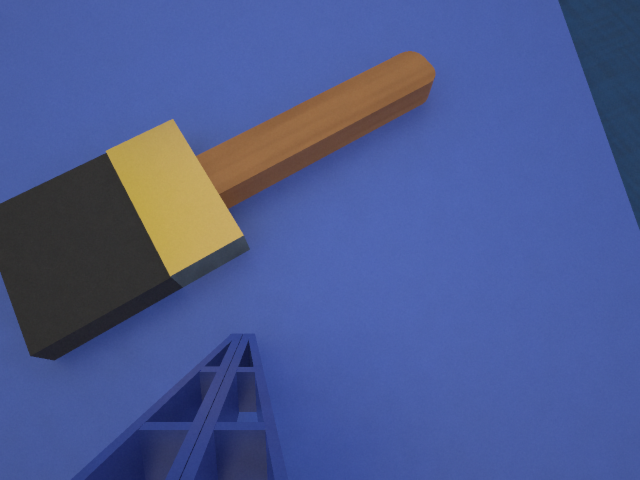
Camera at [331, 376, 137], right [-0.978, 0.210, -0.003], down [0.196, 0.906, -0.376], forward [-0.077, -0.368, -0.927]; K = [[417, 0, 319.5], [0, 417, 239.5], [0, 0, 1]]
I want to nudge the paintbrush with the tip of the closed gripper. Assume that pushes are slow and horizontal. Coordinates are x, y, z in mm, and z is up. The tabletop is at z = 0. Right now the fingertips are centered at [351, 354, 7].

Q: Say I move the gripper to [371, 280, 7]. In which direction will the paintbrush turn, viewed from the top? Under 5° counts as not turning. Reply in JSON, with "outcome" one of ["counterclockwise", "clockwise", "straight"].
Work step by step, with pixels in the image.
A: The push goes from [244, 346] to [160, 157].
In the image, it goes mostly up.
The center of mass is at [196, 190].
The push's line passes left of the center of mass.
Pushing up, left of the center of mass, turns it clockwise.
Answer: {"outcome": "clockwise"}

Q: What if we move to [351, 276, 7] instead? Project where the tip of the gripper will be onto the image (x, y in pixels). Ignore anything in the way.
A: [213, 139]
